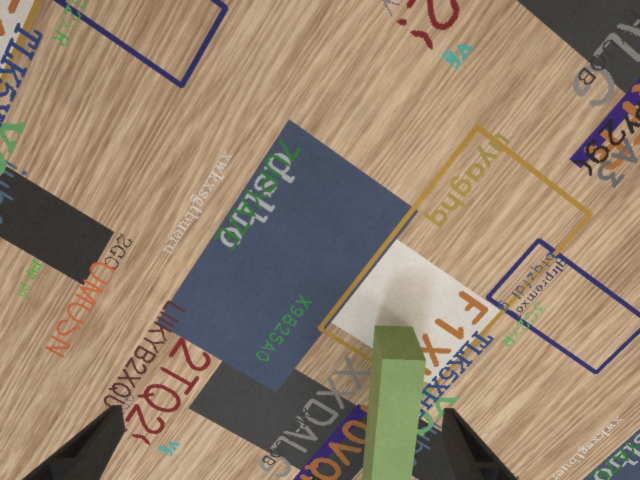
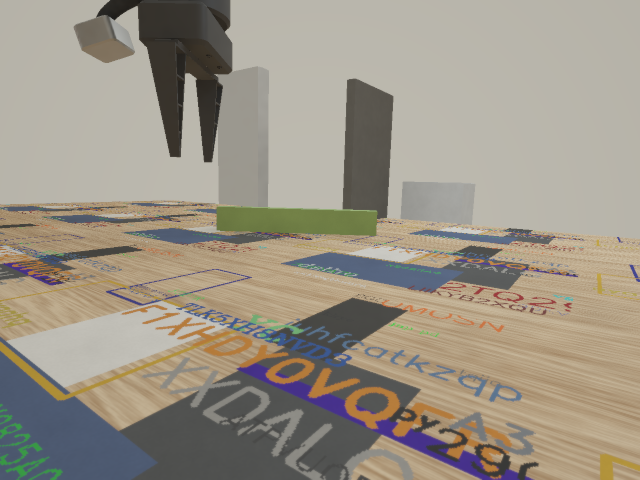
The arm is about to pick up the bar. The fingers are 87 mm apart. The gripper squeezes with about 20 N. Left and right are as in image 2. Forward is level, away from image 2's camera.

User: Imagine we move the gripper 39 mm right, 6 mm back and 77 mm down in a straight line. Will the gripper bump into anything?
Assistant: Yes
